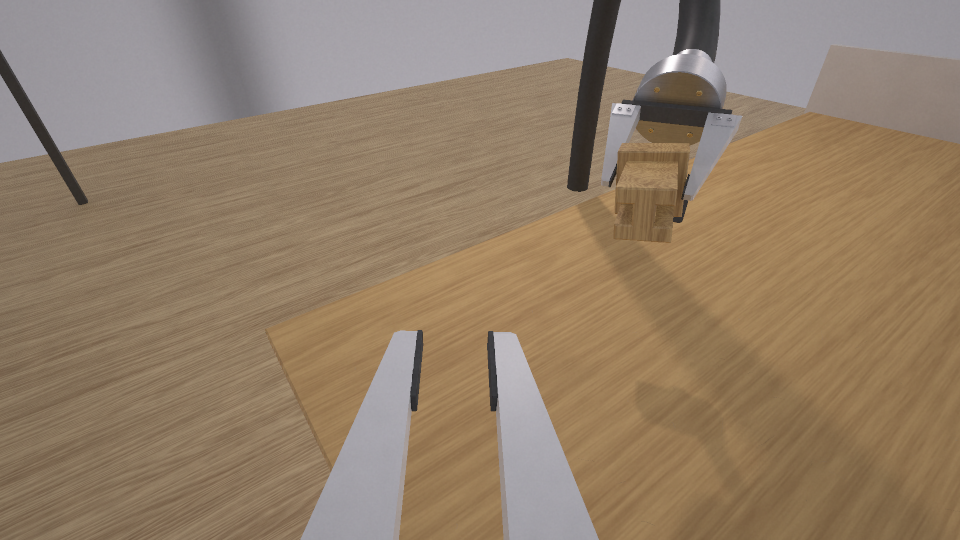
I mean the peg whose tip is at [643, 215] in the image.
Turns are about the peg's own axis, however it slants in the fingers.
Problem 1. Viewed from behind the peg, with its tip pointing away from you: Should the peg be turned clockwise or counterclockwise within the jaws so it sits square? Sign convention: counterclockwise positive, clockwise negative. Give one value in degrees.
7
